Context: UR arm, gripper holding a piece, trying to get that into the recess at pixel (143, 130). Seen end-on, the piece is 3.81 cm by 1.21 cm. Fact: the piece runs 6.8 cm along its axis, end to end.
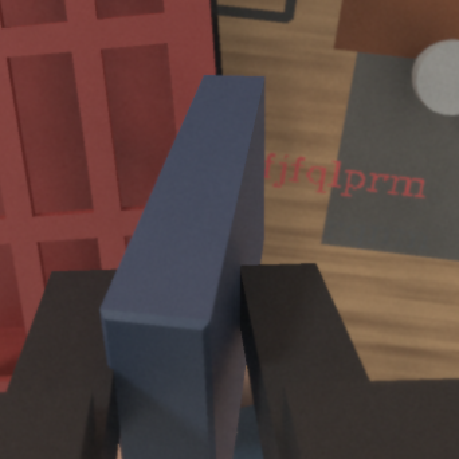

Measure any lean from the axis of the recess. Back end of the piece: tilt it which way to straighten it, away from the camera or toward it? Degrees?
Toward the camera, 12.4°

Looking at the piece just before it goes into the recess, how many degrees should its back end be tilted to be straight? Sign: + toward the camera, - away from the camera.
+12.4°

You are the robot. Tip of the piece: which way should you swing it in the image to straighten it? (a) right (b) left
b

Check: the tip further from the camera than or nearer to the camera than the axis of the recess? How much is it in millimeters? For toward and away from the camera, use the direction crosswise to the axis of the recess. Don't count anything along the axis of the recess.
3 mm nearer

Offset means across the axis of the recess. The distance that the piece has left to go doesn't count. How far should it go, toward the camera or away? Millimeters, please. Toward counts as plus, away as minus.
-3 mm

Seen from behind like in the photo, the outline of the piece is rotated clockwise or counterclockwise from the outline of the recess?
clockwise

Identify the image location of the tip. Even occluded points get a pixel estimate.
[236, 158]

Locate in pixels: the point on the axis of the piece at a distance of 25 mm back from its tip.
[218, 228]

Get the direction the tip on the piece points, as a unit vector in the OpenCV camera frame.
[0.21, -0.44, 0.87]

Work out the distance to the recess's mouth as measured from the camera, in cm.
16.1 cm

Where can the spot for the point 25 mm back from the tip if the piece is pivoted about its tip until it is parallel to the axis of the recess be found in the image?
[242, 204]

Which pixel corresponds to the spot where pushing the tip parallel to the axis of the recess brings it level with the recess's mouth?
[231, 126]
